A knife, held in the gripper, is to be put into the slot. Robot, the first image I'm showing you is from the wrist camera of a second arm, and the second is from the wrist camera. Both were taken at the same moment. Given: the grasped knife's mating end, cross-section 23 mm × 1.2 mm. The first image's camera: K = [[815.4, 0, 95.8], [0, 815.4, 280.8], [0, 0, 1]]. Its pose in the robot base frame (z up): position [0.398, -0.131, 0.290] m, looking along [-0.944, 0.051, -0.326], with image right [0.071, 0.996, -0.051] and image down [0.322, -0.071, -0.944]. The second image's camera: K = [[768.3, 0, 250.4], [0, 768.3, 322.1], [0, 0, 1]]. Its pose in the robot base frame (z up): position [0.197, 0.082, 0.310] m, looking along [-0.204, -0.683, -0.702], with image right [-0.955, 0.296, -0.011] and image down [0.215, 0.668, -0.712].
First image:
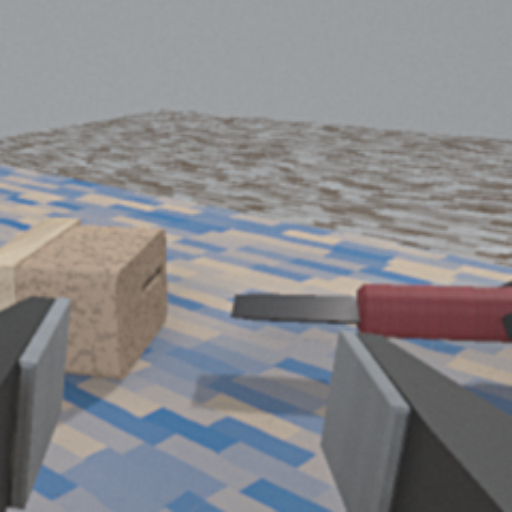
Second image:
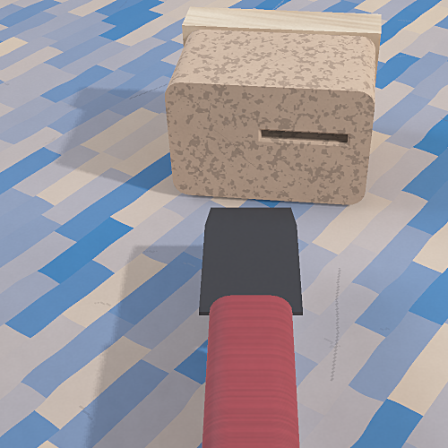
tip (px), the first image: [232, 305]
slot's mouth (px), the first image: [152, 280]
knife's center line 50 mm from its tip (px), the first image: [393, 311]
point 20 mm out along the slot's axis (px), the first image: [208, 284]
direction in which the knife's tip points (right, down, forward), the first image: [-0.97, -0.03, 0.23]
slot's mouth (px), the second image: [304, 137]
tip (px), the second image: [250, 208]
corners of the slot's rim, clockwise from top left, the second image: [260, 131], [347, 135], [347, 144], [260, 139]
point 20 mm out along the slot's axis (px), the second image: [298, 177]
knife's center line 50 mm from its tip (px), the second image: [250, 349]
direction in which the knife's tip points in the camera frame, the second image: [0.00, -0.70, 0.71]
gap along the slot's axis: 30.9 mm
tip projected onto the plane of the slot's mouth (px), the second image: [263, 144]
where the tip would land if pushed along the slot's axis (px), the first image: [143, 298]

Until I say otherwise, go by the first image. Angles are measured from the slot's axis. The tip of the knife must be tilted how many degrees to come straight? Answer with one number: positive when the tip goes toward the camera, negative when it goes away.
-6.5°

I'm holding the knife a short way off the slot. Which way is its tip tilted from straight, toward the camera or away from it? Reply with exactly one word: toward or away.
toward

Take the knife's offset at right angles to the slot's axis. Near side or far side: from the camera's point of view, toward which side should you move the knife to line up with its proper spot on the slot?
Far side

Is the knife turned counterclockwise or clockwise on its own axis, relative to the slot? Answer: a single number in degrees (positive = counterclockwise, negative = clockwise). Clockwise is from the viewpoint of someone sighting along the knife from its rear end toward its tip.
-0.6

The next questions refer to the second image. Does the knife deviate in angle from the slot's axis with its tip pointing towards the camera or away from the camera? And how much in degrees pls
away, 0.9°
